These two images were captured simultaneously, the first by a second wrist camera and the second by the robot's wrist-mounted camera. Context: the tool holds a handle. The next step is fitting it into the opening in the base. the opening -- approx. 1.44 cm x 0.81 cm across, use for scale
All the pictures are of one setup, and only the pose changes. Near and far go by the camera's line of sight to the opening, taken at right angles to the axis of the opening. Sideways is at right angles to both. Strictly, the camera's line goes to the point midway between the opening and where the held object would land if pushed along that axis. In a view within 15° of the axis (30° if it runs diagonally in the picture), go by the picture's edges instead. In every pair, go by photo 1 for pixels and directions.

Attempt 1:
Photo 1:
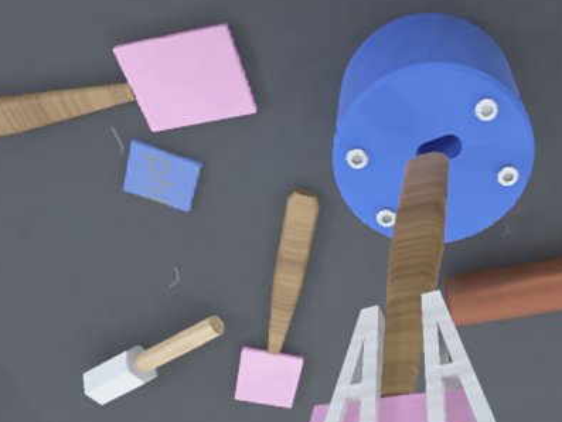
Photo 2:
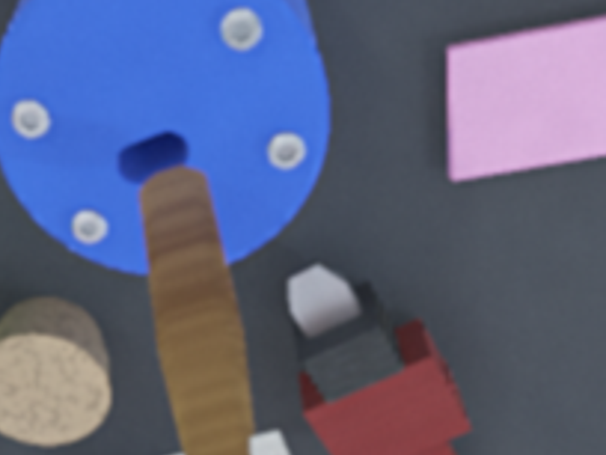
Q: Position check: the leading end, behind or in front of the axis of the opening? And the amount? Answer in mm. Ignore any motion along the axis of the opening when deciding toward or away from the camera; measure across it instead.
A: in front, 1.3 mm

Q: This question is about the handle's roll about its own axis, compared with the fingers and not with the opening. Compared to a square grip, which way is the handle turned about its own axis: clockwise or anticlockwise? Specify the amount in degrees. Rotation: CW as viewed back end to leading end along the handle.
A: clockwise, 2°

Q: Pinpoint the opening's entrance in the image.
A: [438, 150]

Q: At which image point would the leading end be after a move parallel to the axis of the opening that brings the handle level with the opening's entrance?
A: [427, 148]

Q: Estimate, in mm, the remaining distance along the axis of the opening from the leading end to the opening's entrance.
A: 6.8 mm

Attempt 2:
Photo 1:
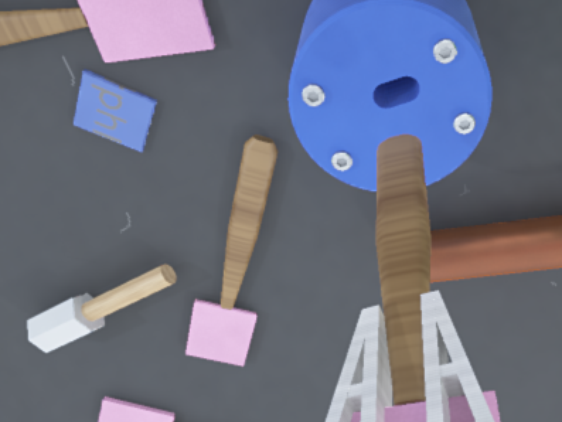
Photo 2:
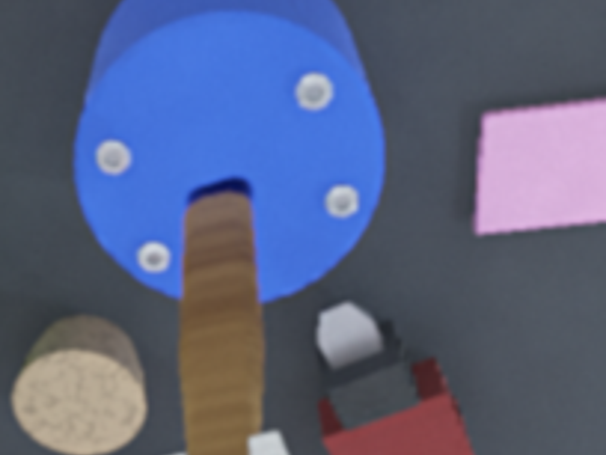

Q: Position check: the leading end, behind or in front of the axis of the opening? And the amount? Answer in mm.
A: behind, 7.1 mm

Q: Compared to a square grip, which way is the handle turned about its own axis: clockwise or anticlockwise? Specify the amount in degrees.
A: clockwise, 5°

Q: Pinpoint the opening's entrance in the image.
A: [396, 92]

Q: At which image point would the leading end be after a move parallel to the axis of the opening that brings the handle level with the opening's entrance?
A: [398, 114]

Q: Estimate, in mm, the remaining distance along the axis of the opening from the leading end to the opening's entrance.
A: 16.3 mm

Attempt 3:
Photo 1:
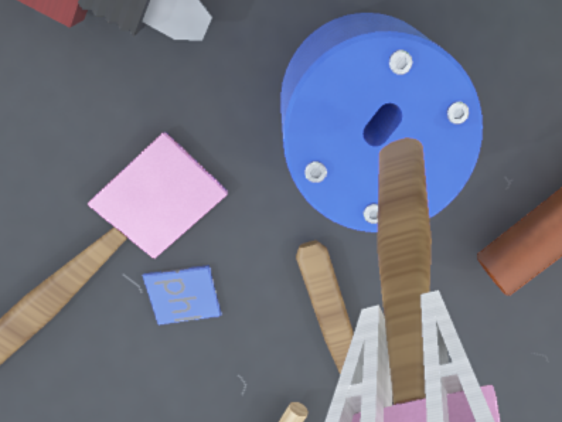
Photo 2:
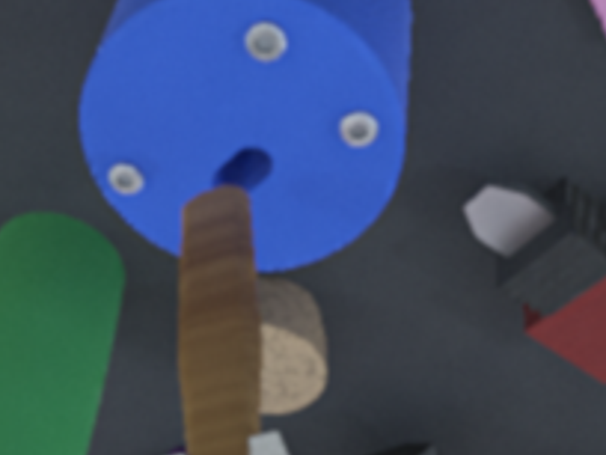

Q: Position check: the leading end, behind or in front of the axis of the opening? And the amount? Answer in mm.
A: behind, 4.2 mm

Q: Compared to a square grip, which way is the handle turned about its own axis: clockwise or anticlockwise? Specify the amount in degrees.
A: 0°

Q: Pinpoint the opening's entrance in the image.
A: [382, 125]

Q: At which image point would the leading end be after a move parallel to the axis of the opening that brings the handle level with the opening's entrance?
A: [393, 133]

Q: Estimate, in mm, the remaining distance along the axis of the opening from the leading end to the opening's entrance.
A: 11.6 mm

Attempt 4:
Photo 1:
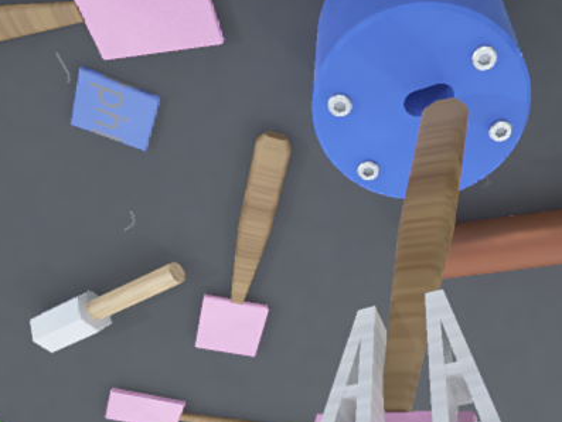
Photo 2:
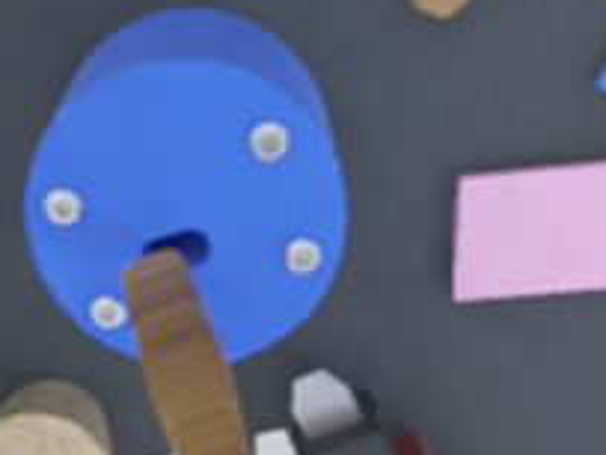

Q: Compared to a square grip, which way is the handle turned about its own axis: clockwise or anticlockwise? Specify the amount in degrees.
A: 0°

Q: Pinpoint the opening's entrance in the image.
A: [429, 100]

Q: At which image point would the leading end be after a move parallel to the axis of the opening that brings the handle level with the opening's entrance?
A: [445, 97]

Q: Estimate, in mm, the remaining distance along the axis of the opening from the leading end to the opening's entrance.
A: 4.0 mm
